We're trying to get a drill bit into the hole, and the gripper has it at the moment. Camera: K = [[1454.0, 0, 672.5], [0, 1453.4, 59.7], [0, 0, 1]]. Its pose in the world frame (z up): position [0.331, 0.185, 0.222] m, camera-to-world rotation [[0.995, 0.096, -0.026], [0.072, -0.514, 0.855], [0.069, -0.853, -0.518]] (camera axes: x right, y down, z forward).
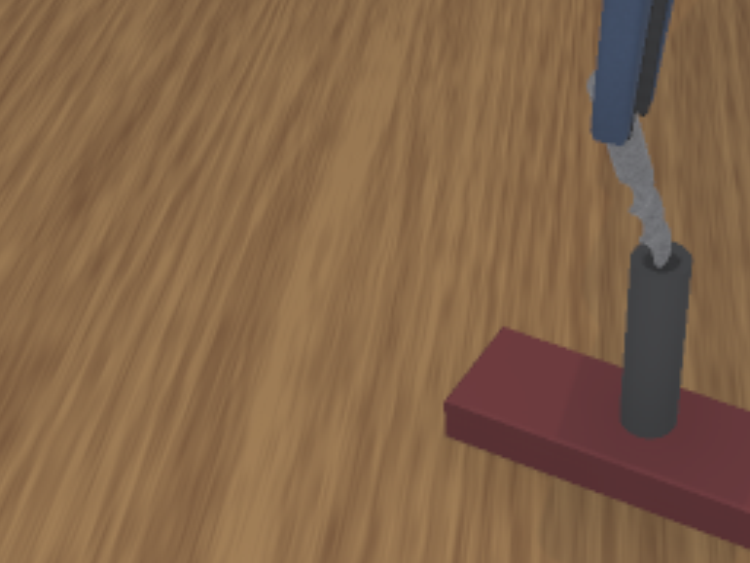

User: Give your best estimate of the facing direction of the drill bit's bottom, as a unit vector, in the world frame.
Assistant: [0.12, 0.53, -0.84]

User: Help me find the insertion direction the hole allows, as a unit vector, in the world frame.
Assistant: [0.00, 0.00, -1.00]

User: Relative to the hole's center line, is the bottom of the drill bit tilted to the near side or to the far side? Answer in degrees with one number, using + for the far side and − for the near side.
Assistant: +32

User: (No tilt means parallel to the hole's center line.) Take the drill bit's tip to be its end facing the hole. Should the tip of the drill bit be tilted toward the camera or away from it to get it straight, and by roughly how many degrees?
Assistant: Toward the camera, 32°

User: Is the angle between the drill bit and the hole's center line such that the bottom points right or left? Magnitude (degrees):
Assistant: right, 8°

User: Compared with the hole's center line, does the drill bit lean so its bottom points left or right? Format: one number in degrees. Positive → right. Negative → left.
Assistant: +8

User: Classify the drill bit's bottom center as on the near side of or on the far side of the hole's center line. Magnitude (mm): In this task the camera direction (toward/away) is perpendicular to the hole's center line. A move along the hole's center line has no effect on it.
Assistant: near side, 3.9 mm

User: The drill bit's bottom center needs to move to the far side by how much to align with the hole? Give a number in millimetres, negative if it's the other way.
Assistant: +3.9

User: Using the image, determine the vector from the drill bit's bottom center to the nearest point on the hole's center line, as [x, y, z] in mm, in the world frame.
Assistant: [0.3, 3.9, 0.0]

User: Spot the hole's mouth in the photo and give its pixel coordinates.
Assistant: (661, 259)

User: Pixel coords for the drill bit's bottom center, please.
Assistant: (659, 252)

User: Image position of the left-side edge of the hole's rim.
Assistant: (643, 257)

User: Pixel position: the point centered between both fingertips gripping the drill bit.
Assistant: (621, 124)

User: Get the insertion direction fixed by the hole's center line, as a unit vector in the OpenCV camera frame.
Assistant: [-0.07, 0.85, 0.52]

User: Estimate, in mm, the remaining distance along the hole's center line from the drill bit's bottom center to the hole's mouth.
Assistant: 4.6 mm

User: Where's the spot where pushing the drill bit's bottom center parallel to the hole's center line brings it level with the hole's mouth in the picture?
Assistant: (658, 272)
